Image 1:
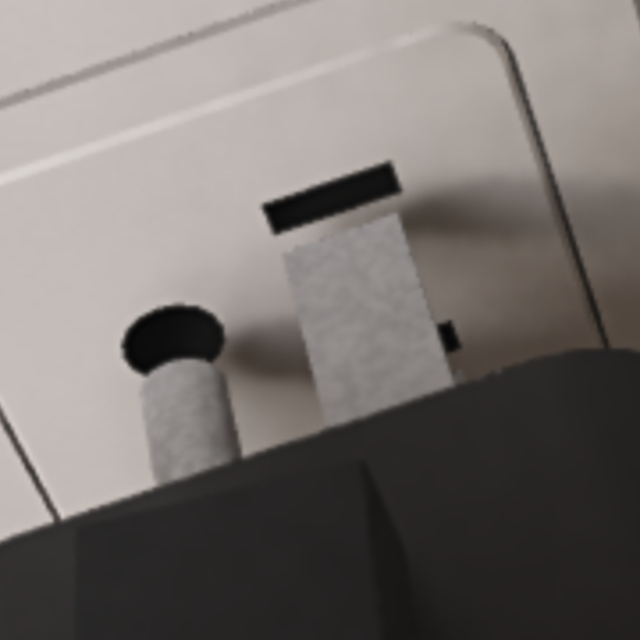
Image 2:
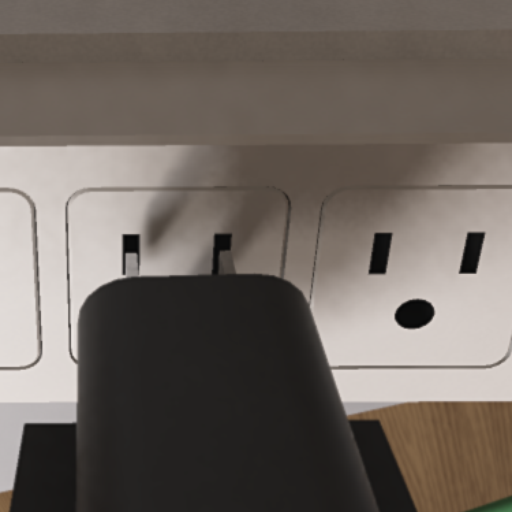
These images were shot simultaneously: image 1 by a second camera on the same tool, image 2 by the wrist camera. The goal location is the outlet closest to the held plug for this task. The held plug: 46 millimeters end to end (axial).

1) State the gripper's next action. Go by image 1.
It's lined up and straight, so guide it straight in.
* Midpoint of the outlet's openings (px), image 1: (275, 308)
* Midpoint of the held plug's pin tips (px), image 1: (285, 348)
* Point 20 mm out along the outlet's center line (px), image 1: (356, 629)
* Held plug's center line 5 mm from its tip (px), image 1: (303, 423)
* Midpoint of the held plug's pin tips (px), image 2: (176, 297)
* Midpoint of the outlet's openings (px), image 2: (175, 283)
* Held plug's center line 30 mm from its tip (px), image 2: (205, 498)
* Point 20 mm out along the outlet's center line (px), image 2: (190, 399)
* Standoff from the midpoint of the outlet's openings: 3 mm
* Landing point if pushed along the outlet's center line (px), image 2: (175, 283)
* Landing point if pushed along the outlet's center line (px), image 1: (275, 308)
